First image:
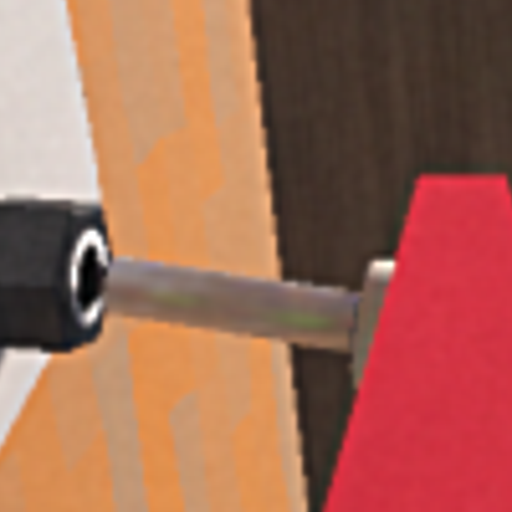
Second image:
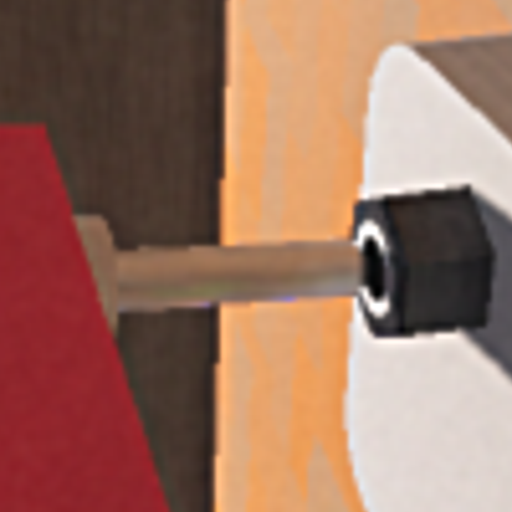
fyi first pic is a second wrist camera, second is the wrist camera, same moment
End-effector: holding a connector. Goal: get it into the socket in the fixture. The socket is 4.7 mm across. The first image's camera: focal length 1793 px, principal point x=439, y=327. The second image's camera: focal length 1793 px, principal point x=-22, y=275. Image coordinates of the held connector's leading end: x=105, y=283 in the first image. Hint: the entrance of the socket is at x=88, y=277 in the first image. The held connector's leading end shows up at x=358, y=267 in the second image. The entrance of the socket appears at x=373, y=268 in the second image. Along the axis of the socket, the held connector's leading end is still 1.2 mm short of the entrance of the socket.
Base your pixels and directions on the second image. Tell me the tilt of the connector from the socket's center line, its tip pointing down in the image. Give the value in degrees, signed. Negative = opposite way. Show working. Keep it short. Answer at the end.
Tip at x=358, y=267
10 mm back along its center line: x=217, y=275
If it were straight, that would be at x=216, y=284
The difference has a component of 9.1 px up in the image
At about 14.93 px/mm, that's 9.1 / 14.93 = 0.6 mm
Its tail end leans asin(0.6 / 10) = 3° that way, so its tip points down in the image
Answer: 3
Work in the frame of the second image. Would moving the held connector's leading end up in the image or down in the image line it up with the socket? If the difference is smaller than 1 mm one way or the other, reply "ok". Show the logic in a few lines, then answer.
Tip at x=358, y=267, socket at x=373, y=268
Gap along the axis ≈ 1.2 mm
Pushed straight in, it lands at x=374, y=265
Its miss has a component of 3.1 px up in the image
Scale that way ≈ 14.7 px/mm
Offset = 3.1 / 14.7 = 0.2 mm
Answer: ok
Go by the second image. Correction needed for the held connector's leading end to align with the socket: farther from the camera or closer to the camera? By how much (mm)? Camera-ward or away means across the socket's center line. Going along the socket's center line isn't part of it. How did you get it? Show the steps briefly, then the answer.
The second image: tip at x=358, y=267, socket at x=373, y=268
The first image: tip at x=105, y=283, socket at x=88, y=277
Let g be the gap along the axis, d the offset away from the second image's camera, and s the offset downward in the second image
s ≈ -0.2 mm
In the second image it looks 1.0 mm out along the axis: 0.94 g + 0.34 d = 1.0
In the first image it looks 0.3 mm across the axis (down is positive): -0.93 d - 0.36 s = 0.3
Solving: g = 1.2 mm, d = -0.2 mm
Answer: Farther, 0.2 mm
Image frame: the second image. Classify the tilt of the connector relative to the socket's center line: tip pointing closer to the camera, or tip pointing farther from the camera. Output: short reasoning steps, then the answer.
If it were straight, the connector would be seen about 70° from end-on
It's seen about 67° from end-on
Its tail end leans 70 - 67 = 3° closer to the camera, so its tip points farther from the camera
Answer: Farther
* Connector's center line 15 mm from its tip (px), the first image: x=322, y=317
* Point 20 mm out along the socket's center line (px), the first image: x=379, y=301
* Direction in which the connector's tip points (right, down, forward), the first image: [-0.98, -0.15, 0.12]
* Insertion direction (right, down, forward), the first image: [-0.98, -0.08, 0.16]
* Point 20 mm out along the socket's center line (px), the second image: x=87, y=303
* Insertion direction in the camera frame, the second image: [0.98, -0.12, 0.13]
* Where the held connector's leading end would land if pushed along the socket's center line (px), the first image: x=88, y=282
